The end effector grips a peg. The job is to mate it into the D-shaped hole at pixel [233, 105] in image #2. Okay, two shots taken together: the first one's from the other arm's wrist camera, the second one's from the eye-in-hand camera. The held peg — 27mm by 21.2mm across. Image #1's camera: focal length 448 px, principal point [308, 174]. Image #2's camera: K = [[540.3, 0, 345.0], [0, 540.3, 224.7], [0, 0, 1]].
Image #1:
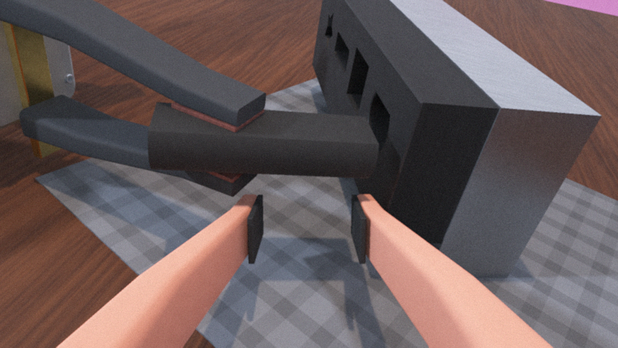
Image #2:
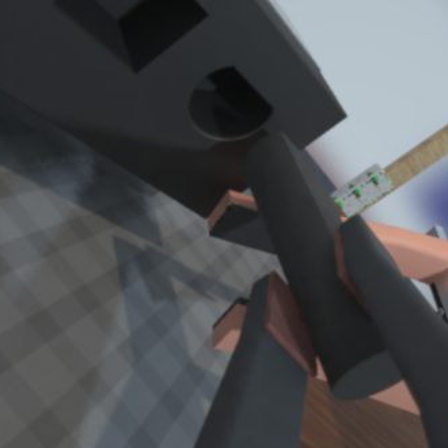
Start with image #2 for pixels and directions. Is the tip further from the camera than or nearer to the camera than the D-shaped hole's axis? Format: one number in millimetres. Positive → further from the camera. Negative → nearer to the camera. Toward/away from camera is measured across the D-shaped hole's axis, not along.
21.7
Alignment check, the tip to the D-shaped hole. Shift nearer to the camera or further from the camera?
nearer
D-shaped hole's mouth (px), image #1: [377, 120]
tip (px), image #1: [367, 146]
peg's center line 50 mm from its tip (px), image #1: [245, 139]
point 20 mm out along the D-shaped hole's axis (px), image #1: [335, 117]
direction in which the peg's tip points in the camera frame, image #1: [0.98, 0.04, 0.20]
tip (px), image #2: [280, 161]
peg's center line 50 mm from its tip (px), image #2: [332, 272]
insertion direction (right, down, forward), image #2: [-0.38, -0.73, 0.57]
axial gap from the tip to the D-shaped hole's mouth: 10.6 mm
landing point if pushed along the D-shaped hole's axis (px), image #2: [271, 141]
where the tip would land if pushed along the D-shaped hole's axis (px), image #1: [391, 147]
